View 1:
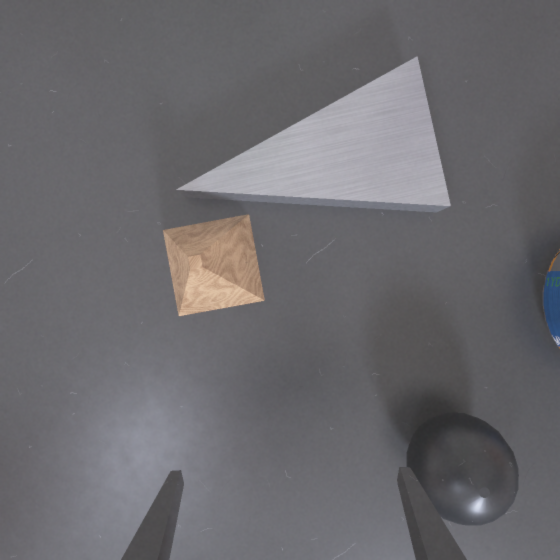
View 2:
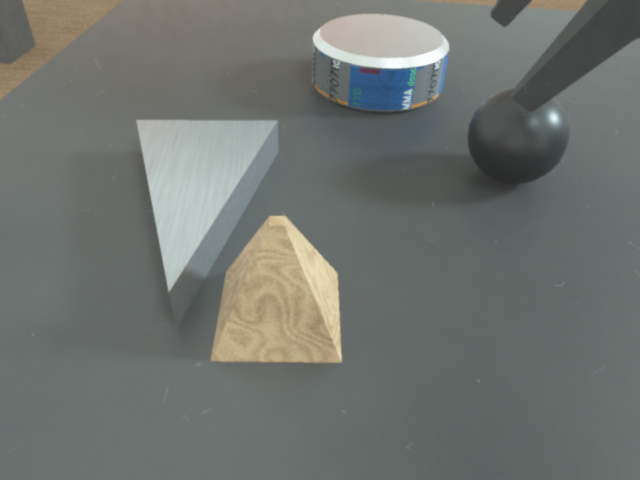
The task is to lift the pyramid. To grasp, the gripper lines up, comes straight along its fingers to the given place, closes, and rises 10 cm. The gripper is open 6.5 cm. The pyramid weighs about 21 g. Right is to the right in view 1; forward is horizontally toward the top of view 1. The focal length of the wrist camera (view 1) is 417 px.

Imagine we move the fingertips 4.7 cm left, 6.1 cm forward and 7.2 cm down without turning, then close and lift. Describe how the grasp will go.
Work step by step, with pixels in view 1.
Open fingertips: (121, 276) and (258, 273)
Their height above the table: 2.0 cm
Way in: clear.
The fingers overlap it by 1.3 cm from their tips.
Width at the pads: 2.8 cm
Once gripped, the pads press on it about 25° from head-on.
Weight: about 21 g
Center of mass: (209, 264)
The pads can hold that.
Answer: It's held firmly, and lifts cleanly.

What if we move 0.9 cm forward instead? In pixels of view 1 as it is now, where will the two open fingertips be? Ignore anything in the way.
(183, 445) and (399, 442)

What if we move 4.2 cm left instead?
(43, 475) and (257, 472)

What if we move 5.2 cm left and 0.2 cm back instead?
(11, 481) and (224, 478)

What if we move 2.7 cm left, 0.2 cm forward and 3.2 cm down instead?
(133, 431) and (304, 428)

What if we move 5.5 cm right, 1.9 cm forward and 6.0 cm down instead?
(338, 369) and (485, 366)

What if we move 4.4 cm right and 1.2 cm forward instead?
(328, 438) and (546, 435)
